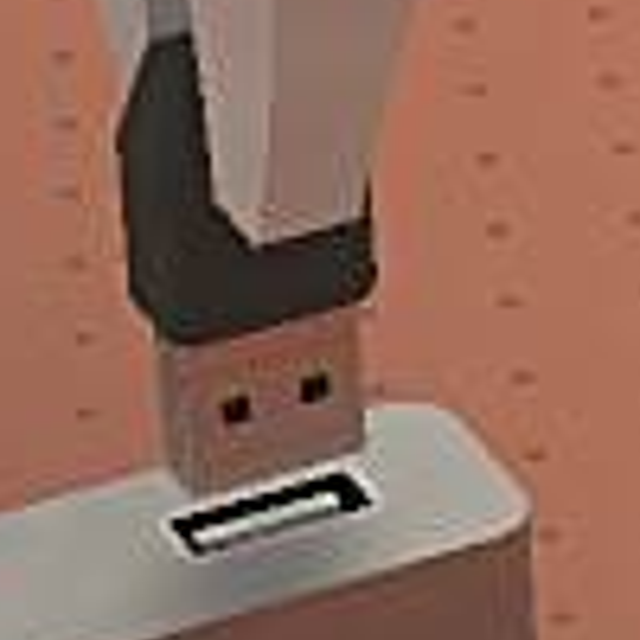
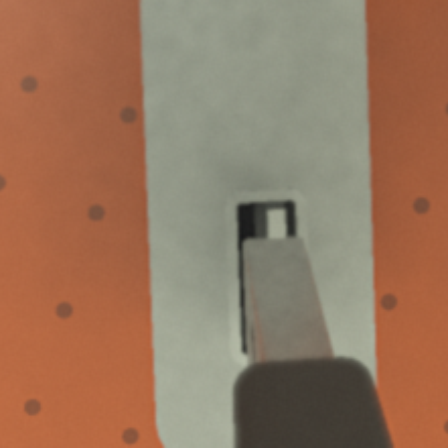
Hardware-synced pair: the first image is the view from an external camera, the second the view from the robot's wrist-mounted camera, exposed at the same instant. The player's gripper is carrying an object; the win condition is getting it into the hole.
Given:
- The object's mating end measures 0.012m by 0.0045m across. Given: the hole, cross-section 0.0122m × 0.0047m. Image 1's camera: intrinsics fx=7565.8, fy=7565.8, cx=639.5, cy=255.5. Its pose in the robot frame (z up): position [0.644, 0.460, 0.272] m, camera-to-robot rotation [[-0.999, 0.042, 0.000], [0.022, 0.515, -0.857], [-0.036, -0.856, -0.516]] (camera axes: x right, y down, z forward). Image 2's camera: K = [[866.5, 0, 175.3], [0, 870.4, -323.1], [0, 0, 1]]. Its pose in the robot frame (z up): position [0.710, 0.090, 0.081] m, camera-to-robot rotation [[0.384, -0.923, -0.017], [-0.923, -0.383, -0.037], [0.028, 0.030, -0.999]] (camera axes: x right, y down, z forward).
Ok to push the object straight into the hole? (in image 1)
Yes. It's lined up and straight, so push it straight in.
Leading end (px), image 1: (267, 460)
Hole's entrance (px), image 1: (271, 513)
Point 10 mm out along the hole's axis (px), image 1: (261, 378)
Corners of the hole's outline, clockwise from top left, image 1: (166, 521), (344, 470), (375, 506), (196, 558)
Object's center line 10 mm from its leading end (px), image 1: (256, 323)
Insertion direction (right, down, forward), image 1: [0.04, 0.86, 0.52]
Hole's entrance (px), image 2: (268, 277)
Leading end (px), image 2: (275, 315)
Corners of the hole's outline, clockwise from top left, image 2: (235, 202), (295, 199), (300, 351), (241, 354)
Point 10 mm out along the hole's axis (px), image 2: (288, 384)
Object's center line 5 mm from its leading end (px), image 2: (286, 371)
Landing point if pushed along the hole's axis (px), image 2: (268, 276)
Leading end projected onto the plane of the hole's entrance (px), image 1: (271, 514)
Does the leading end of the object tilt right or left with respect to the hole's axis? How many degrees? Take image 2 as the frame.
0 deg
